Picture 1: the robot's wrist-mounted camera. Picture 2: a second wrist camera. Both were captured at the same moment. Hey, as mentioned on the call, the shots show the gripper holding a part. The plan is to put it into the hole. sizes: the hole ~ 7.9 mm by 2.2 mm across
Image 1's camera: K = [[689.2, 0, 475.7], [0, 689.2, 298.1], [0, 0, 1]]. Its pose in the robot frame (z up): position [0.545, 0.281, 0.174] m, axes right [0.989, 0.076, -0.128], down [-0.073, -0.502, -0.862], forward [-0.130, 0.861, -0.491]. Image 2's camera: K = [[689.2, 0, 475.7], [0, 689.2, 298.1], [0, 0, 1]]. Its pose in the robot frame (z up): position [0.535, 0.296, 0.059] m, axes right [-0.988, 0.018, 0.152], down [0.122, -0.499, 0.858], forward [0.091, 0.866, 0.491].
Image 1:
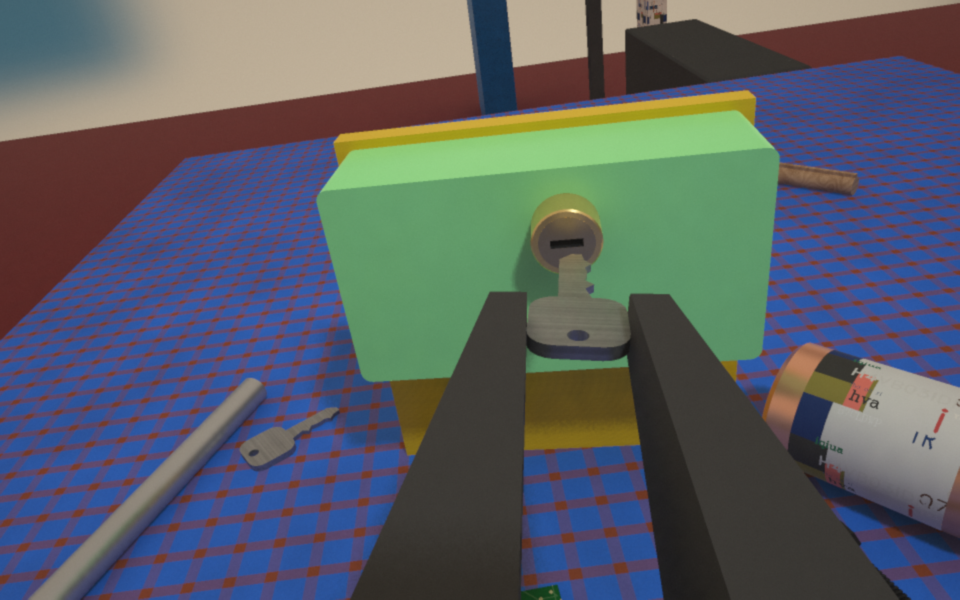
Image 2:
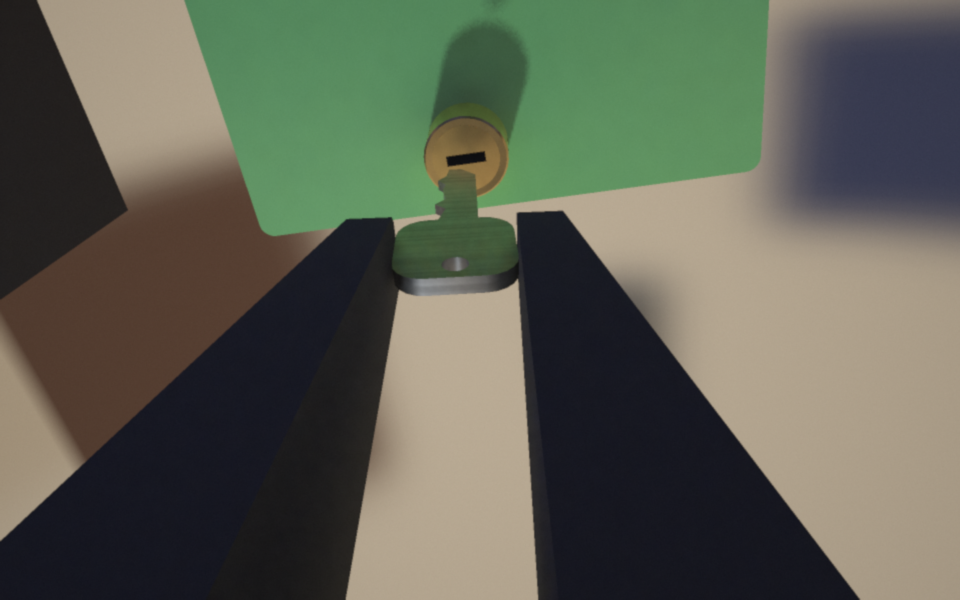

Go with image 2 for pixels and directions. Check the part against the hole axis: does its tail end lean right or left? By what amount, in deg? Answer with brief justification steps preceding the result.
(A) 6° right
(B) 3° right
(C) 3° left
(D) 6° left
Tip at [455, 173]
30 mm back along its center line: [455, 249]
If it were straight, that would be at [446, 241]
The difference has a component of 10.0 px right
At about 6.52 px/mm, that's 10.0 / 6.52 = 1.5 mm
Its tail end leans asin(1.5 / 30) = 3° that way, so its tip points left
Answer: B
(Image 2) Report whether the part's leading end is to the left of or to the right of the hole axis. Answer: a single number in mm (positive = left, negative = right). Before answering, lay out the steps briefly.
Tip at [455, 173], hole at [466, 158]
Gap along the axis ≈ 7.9 mm
Pushed straight in, it lands at [457, 160]
Its miss has a component of 8.8 px left
Scale that way ≈ 4.99 px/mm
Offset = 8.8 / 4.99 = 1.8 mm
Answer: 1.8
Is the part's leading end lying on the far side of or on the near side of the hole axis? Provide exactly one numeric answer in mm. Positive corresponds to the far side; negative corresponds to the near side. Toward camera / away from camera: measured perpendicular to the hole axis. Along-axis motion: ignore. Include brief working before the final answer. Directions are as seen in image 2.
Image 2: tip at [455, 173], hole at [466, 158]
Image 1: tip at [576, 258], hole at [566, 243]
Let g be the gap along the axis, d the offset away from image 2's camera, and s the offset to the right in image 2
s ≈ -1.8 mm
In image 2 it looks 3.0 mm out along the axis: 0.32 g + 0.95 d + 0.02 s = 3.0
In image 1 it looks 3.4 mm out along the axis: 0.43 g - 0.86 d - 0.25 s = 3.4
Solving: g = 7.9 mm, d = 0.5 mm
Answer: 0.5
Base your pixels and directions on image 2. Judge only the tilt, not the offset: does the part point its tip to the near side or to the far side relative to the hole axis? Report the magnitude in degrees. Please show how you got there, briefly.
Tip at [455, 173]
30 mm back along its center line: [455, 249]
If it were straight, that would be at [446, 241]
The difference has a component of 7.3 px to the far side
At about 5.89 px/mm, that's 7.3 / 5.89 = 1.2 mm
Its tail end leans asin(1.2 / 30) = 2° that way, so its tip points to the near side
Answer: 2° to the near side
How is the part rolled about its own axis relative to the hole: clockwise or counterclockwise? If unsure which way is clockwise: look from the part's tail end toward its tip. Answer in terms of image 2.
Clockwise
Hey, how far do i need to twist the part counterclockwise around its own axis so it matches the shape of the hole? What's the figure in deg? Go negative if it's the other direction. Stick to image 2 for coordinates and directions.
6
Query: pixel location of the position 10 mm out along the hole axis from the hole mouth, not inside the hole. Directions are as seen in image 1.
[568, 262]
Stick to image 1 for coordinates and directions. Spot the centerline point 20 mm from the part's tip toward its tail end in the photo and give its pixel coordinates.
[577, 298]
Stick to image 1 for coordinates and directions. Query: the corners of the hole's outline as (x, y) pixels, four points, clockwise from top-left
[549, 240], [583, 238], [584, 246], [550, 249]
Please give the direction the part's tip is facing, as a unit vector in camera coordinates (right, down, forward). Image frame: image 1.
[0.12, -0.46, 0.88]
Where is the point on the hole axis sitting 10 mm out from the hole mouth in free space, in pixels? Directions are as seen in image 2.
[464, 176]
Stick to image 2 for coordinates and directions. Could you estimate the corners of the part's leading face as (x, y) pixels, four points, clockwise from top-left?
[449, 169], [461, 169], [461, 178], [449, 178]
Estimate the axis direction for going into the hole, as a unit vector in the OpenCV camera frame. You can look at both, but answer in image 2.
[0.02, -0.50, 0.87]
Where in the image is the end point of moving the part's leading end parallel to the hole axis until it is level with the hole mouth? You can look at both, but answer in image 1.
[574, 242]
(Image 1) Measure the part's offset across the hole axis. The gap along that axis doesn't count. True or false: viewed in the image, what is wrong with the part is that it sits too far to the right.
True
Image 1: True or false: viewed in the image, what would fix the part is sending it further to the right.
False
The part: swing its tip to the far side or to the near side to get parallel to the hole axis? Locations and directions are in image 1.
Near side
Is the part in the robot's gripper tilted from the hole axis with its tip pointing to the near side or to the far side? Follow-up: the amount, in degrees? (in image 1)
3° to the far side
